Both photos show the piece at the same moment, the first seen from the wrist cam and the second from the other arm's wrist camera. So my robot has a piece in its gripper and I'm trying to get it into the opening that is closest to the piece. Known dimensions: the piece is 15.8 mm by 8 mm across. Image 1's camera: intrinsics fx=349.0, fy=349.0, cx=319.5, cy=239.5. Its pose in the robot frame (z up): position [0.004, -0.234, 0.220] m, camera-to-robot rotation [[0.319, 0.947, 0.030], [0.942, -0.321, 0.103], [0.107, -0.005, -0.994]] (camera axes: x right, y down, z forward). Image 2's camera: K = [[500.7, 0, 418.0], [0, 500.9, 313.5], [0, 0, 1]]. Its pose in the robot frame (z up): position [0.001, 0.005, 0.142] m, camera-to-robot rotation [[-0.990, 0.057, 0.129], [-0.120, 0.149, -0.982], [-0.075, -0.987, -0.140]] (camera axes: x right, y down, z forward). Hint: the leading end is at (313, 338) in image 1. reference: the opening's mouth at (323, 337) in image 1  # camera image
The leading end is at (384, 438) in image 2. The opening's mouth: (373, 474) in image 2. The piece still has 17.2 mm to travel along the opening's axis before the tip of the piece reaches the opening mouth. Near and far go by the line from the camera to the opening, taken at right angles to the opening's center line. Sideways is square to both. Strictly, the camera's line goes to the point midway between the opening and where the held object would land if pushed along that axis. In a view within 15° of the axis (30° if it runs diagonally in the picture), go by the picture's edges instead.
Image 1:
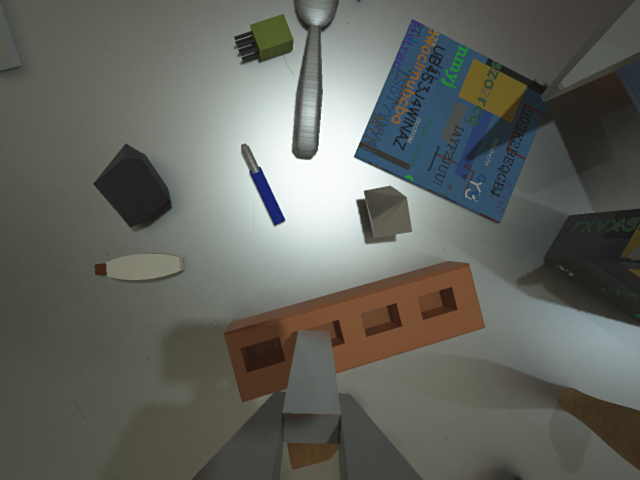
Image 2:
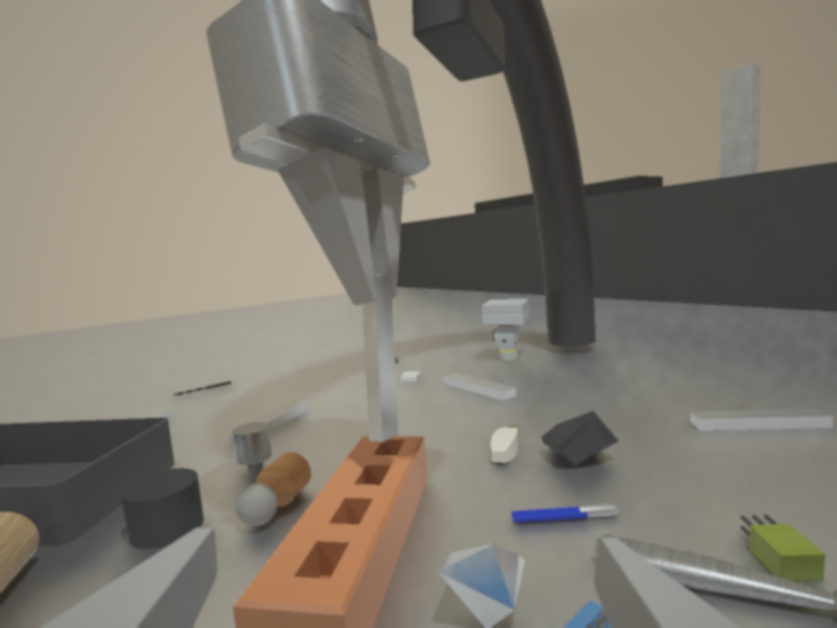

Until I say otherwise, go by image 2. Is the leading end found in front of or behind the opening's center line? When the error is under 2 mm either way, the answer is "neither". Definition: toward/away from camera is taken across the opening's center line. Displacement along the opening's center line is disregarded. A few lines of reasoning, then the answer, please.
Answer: Image 2: leading end at (384, 438), opening at (373, 474)
Image 1: leading end at (313, 338), opening at (323, 337)
Let g be the gap along the axis, d the offset away from image 2's camera, and s the offset to the right in image 2
s ≈ 7.3 mm
In image 2 it looks 17.0 mm out along the axis: 0.9 g + 0.43 d - 0.01 s = 17.0
In image 1 it looks -4.6 mm across the axis (right is positive): -0.99 d - 0.16 s = -4.6
Solving: g = 17.3 mm, d = 3.5 mm
=> Behind
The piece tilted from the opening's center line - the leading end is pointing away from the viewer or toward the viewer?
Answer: Toward
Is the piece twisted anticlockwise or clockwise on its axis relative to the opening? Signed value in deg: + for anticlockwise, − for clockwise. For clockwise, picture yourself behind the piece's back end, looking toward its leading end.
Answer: -16
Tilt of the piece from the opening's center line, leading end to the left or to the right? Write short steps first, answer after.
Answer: Leading end at (384, 438)
50 mm back along its center line: (379, 340)
If it were straight, that would be at (375, 342)
The difference has a component of 3.8 px to the right
At about 2.0 px/mm, that's 3.8 / 2.0 = 1.9 mm
Its back end leans asin(1.9 / 50) = 2° that way, so its leading end points to the left
=> Left
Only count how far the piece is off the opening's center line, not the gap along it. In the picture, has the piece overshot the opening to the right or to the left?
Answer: It has overshot to the right.
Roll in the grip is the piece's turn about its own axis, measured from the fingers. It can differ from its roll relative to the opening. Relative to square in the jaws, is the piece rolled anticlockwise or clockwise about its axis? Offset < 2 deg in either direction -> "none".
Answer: none
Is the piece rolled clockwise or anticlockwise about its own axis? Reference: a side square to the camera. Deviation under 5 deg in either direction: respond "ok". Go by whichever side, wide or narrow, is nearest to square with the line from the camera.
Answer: Clockwise
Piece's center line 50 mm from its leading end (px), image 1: (312, 378)
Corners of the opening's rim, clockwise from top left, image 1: (301, 330), (338, 319), (345, 343), (307, 354)
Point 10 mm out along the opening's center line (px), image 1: (325, 342)
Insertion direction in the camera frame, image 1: [-0.11, 0.00, 0.99]
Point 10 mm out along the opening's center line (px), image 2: (371, 455)
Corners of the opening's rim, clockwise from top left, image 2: (366, 464), (391, 465), (380, 485), (353, 484)
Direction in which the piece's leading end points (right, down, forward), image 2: [0.05, 1.00, 0.04]
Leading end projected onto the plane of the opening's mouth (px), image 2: (387, 469)
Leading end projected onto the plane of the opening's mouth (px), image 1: (311, 329)
